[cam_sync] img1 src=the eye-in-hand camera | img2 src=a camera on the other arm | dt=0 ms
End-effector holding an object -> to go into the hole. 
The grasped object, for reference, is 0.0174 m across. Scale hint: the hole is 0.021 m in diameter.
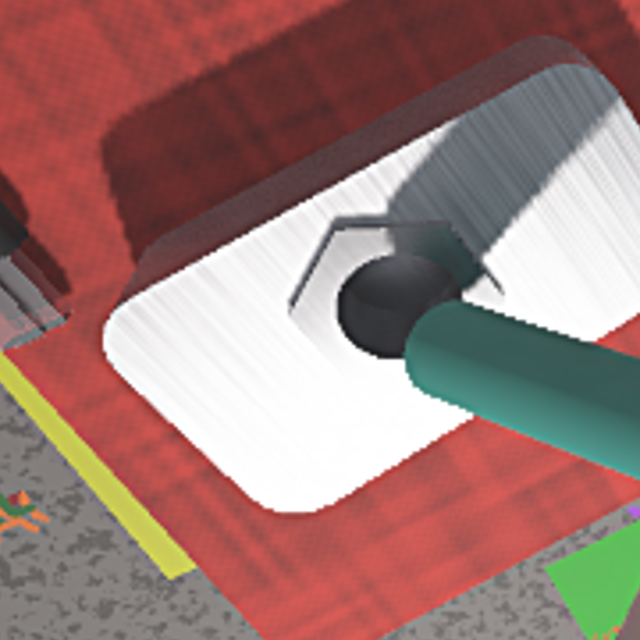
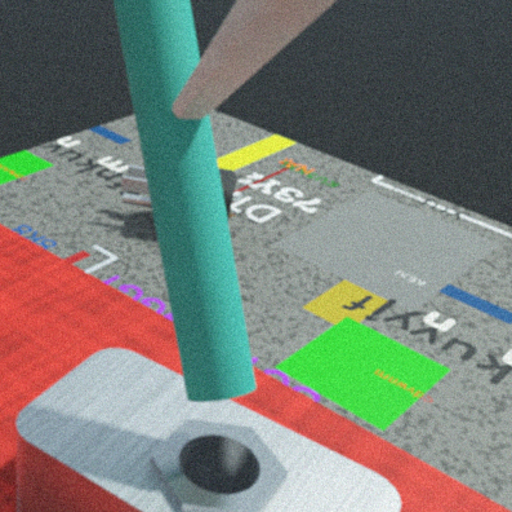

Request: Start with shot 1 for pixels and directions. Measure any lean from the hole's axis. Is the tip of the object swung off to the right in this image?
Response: No.
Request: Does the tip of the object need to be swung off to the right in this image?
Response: Yes.
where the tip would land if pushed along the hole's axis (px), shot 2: (210, 443)
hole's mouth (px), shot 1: (401, 308)
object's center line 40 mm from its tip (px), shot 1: (619, 410)
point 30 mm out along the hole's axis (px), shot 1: (407, 375)
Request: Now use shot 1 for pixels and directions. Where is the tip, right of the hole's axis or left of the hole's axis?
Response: right
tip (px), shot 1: (450, 349)
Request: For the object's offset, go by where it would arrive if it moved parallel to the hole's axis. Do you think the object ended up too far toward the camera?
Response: No
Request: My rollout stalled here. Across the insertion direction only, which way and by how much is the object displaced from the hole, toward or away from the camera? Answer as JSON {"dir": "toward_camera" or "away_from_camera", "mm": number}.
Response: {"dir": "away_from_camera", "mm": 2}
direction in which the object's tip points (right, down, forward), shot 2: [0.19, 0.97, 0.13]
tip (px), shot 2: (221, 392)
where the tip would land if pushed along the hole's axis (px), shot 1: (444, 312)
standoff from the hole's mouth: 18 mm
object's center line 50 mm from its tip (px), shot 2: (185, 192)
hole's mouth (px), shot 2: (219, 463)
